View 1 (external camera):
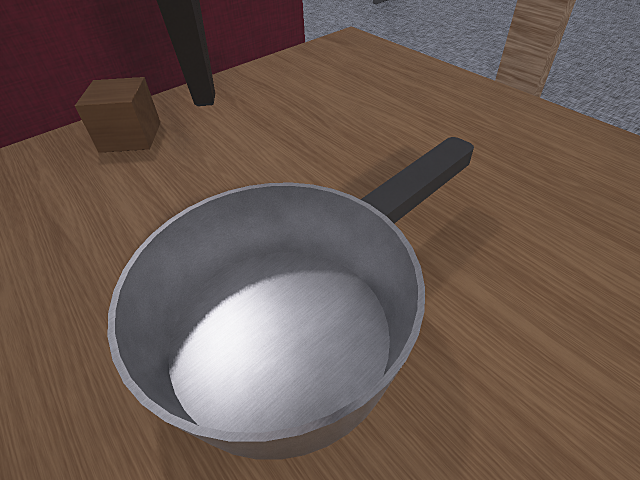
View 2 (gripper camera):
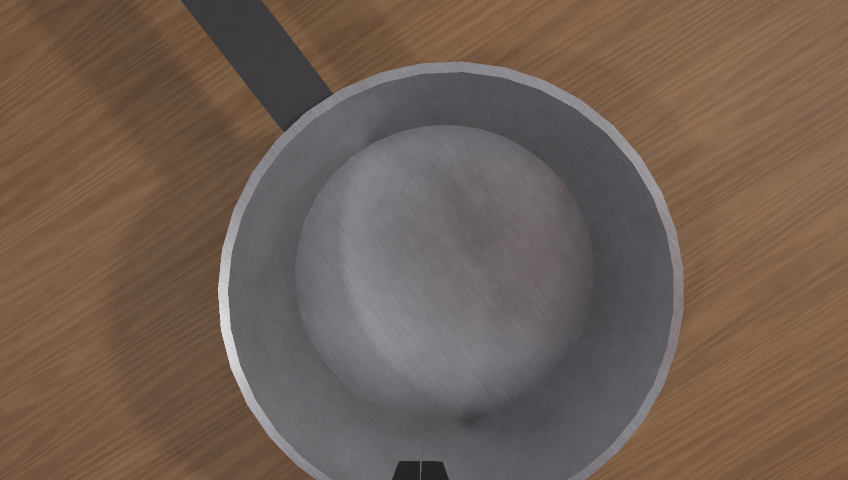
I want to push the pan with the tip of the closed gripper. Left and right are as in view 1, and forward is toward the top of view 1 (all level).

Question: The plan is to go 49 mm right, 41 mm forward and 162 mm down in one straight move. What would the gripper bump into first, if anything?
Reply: The pan
